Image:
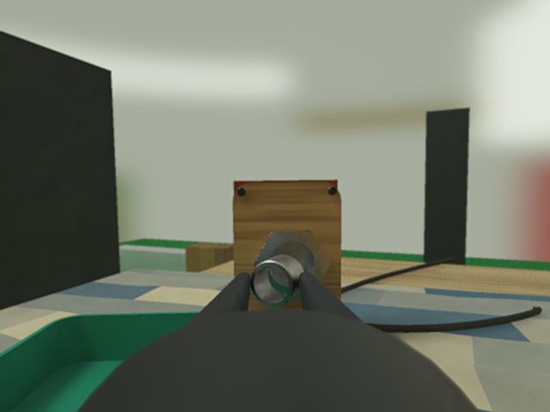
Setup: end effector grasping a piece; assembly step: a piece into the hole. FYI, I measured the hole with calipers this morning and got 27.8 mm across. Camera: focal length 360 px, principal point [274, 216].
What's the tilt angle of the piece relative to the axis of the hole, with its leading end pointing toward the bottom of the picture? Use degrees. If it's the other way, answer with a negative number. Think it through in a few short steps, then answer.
Leading end at [283, 276]
10 mm back along its center line: [277, 280]
If it were straight, that would be at [284, 281]
The difference has a component of 0.2 px toward the top of the picture
At about 2.01 px/mm, that's 0.2 / 2.01 = 0.1 mm
Its tail end leans asin(0.1 / 10) = 1° that way, so its leading end points toward the bottom of the picture
=> +1
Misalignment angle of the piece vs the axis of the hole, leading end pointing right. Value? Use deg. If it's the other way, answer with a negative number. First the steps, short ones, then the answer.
Leading end at [283, 276]
10 mm back along its center line: [277, 280]
If it were straight, that would be at [284, 281]
The difference has a component of 7.2 px left
At about 2.04 px/mm, that's 7.2 / 2.04 = 3.5 mm
Its tail end leans asin(3.5 / 10) = 20° that way, so its leading end points right
=> +20
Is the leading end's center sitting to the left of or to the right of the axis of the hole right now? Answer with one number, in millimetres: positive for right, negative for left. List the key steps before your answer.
Leading end at [283, 276], hole at [291, 264]
Gap along the axis ≈ 27.3 mm
Pushed straight in, it lands at [282, 265]
Its miss has a component of 9.3 px left
Scale that way ≈ 1.69 px/mm
Offset = 9.3 / 1.69 = 5.5 mm
=> -5.5
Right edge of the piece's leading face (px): [304, 277]
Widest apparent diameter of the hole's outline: 47 px
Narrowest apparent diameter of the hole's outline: 46 px
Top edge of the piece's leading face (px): [283, 254]
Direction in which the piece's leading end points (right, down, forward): [0.35, -0.06, 0.93]
